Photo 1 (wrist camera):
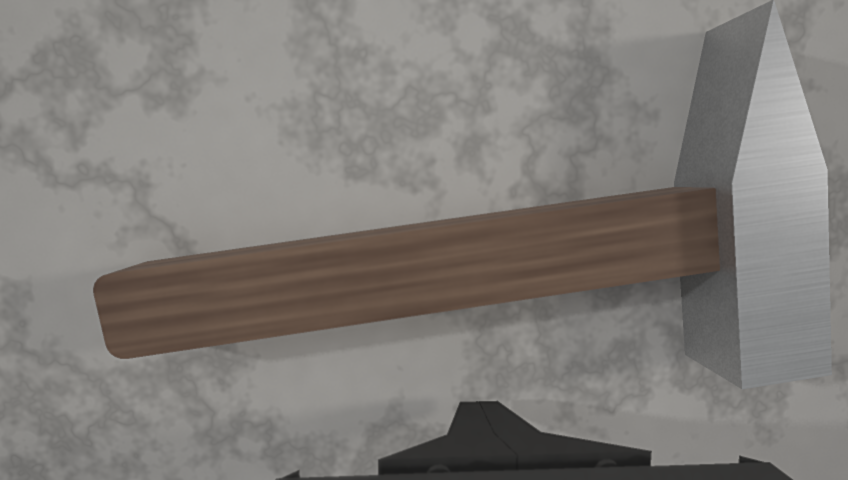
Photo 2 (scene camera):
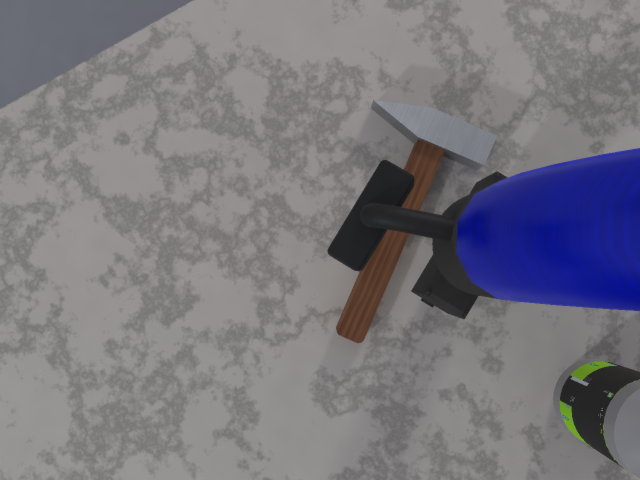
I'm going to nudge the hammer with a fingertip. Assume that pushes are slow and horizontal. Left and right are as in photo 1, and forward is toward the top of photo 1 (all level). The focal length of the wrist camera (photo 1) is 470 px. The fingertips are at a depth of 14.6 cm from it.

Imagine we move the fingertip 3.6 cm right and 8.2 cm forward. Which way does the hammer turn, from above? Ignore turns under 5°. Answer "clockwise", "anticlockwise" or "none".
clockwise
